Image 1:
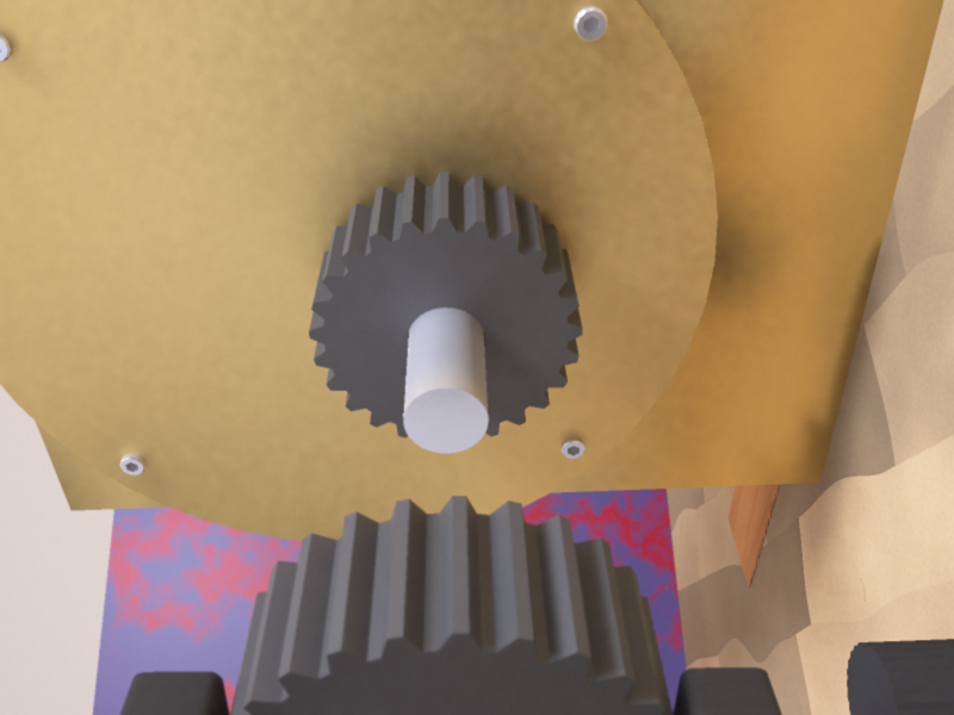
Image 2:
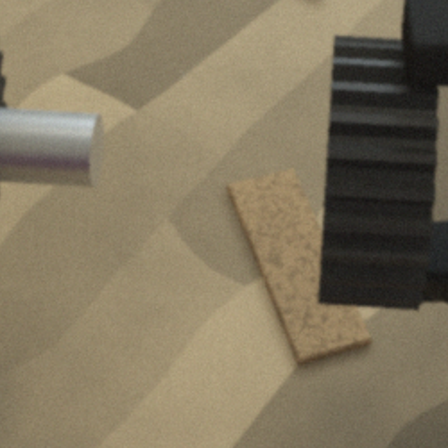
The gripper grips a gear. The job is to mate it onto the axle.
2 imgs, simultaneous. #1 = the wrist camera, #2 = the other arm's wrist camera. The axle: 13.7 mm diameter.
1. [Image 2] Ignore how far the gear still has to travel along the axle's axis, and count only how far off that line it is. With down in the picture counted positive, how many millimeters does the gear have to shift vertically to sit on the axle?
-0.7 mm
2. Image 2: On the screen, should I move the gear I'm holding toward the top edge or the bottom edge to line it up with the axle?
top
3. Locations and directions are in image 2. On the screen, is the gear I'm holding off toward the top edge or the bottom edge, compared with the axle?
bottom
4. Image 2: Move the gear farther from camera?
No
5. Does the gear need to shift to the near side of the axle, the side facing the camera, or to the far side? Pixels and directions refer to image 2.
near
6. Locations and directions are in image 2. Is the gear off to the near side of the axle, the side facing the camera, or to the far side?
far
